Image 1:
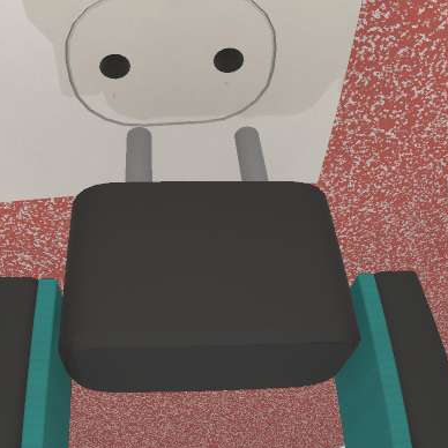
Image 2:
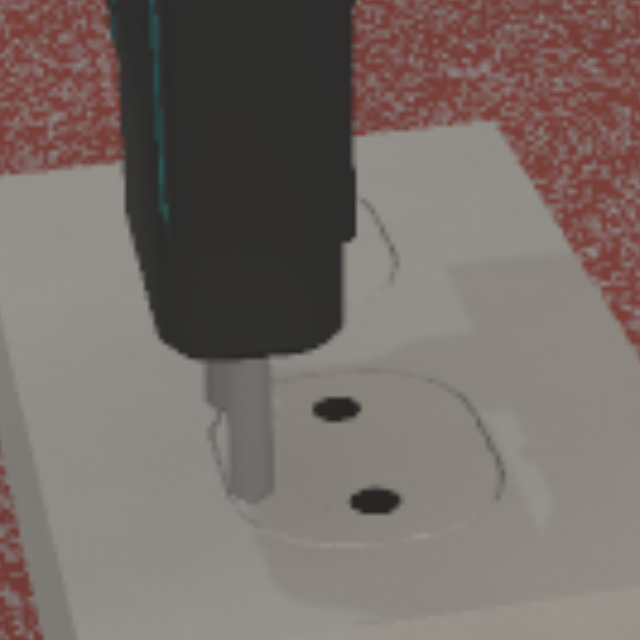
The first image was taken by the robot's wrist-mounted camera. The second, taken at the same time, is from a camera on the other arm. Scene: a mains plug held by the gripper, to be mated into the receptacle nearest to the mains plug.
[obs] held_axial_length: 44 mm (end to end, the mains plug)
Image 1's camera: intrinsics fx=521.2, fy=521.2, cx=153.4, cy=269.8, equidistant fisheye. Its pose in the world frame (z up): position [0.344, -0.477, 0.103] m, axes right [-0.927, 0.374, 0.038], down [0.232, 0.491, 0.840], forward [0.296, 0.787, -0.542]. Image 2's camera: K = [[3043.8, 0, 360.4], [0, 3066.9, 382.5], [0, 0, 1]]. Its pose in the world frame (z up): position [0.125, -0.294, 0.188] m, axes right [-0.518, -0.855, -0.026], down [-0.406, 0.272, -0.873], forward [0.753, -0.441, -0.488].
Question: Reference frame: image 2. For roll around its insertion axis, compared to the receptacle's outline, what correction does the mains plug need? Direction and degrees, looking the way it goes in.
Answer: Counterclockwise 2.2°
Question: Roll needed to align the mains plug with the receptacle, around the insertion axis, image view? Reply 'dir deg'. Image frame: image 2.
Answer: ccw 2.2
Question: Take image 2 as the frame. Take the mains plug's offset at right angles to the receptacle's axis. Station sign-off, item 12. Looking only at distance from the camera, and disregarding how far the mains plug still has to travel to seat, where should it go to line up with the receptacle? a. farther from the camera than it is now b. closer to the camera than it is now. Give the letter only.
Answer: a
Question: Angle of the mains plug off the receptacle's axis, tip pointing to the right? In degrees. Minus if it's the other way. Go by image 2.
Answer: -0.5
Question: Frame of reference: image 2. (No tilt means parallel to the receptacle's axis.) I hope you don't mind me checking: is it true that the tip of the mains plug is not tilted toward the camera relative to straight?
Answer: No
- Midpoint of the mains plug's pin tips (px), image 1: (193, 133)
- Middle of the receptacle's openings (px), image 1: (171, 62)
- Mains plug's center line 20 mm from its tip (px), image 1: (200, 221)
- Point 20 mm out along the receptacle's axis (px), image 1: (180, 143)
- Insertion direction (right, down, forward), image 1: [-0.04, -0.84, 0.54]
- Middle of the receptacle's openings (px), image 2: (355, 454)
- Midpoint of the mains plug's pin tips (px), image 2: (239, 446)
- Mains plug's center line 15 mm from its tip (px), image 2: (233, 310)
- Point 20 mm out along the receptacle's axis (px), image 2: (350, 278)
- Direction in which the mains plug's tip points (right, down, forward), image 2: [0.02, 0.89, 0.46]
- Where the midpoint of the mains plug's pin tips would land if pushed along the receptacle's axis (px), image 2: (241, 485)
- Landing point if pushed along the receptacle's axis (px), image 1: (190, 117)
